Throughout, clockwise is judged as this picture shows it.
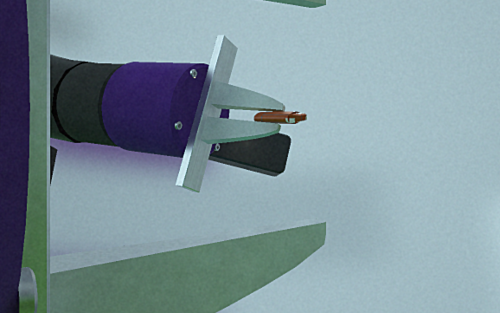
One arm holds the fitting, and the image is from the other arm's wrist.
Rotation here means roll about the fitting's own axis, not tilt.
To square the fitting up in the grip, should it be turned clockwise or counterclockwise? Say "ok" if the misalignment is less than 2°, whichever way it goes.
Clockwise
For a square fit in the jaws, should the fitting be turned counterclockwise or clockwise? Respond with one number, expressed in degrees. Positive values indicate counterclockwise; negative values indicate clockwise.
-27
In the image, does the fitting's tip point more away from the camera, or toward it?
Toward
